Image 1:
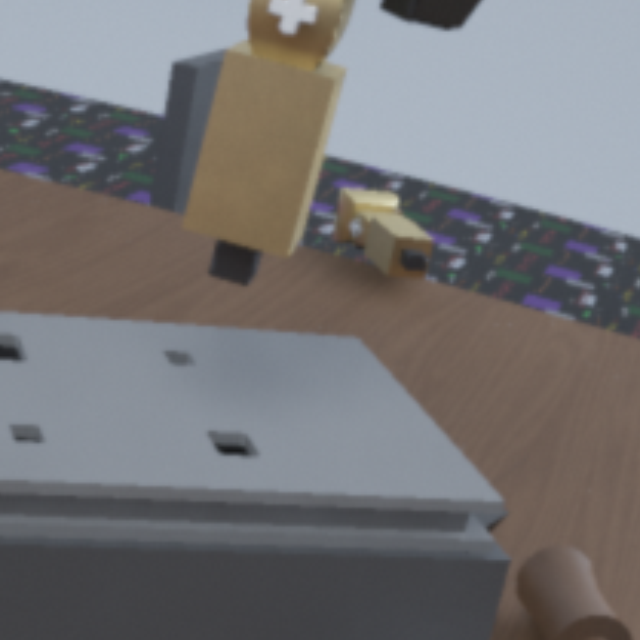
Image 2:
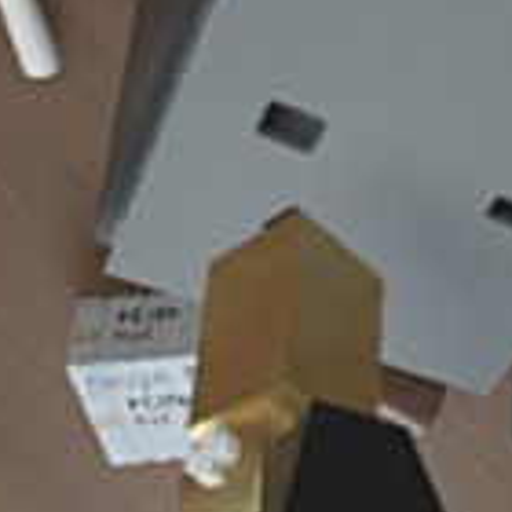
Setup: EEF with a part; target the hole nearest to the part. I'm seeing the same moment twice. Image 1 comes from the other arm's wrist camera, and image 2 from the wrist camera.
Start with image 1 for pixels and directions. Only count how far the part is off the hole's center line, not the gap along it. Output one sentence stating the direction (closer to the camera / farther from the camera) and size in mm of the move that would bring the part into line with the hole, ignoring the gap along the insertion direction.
Move it 1 mm farther from the camera.
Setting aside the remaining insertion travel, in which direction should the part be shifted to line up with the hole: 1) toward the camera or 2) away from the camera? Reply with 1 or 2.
2
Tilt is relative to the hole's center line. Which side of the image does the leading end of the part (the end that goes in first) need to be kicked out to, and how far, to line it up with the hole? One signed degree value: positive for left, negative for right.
-4°
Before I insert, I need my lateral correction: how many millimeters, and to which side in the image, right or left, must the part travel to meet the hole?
4 mm, right
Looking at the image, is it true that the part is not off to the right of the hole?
Yes
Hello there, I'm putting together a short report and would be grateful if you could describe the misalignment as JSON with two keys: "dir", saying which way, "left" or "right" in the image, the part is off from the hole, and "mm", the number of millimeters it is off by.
{"dir": "left", "mm": 4}
